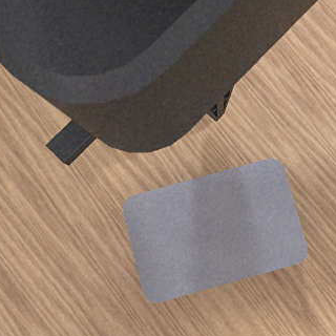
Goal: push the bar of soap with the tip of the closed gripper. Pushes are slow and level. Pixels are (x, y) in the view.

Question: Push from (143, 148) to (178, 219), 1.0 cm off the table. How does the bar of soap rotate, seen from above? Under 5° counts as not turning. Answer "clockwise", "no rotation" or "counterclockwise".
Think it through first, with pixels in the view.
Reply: In the view, it goes mostly down.
The center of mass is at (215, 229).
The push's line passes left of the center of mass.
Pushing down, left of the center of mass, turns it counterclockwise.
Answer: counterclockwise
